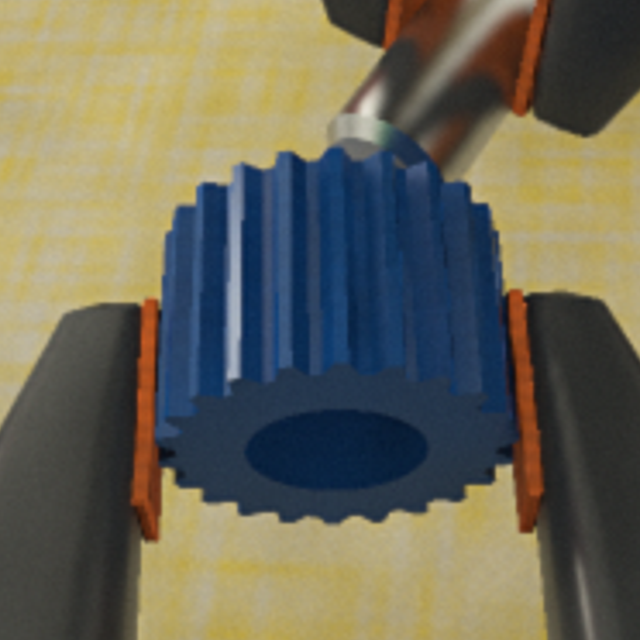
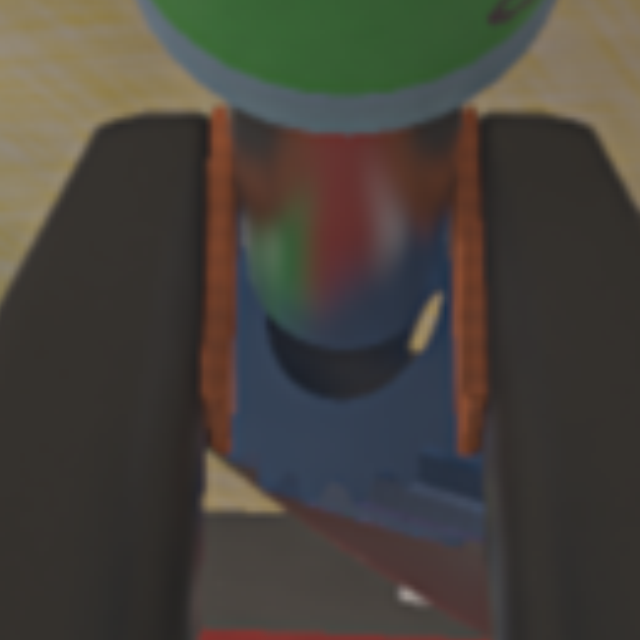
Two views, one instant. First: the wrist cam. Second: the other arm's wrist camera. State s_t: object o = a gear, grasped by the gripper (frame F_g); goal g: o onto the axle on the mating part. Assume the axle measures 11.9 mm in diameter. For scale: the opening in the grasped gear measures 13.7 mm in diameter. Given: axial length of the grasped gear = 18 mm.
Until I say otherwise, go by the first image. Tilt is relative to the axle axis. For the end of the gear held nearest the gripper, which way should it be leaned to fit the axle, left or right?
left
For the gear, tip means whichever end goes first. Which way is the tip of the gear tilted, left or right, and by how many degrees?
Left, 31 degrees
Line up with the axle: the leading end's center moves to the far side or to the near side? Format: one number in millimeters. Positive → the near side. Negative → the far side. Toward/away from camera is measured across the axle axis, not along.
-0.2
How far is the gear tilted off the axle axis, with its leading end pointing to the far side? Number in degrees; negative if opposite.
13
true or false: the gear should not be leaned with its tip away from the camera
true
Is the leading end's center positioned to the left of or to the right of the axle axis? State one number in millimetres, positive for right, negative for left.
0.5
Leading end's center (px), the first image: [331, 247]
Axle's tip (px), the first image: [377, 177]
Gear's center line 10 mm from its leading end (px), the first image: [334, 355]
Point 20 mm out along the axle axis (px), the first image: [243, 356]
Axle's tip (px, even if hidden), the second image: [343, 260]
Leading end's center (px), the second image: [351, 296]
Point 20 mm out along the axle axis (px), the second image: [343, 342]
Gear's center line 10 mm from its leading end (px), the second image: [430, 330]
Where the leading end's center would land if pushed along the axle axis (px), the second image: [351, 260]
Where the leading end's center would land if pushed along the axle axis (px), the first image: [382, 179]
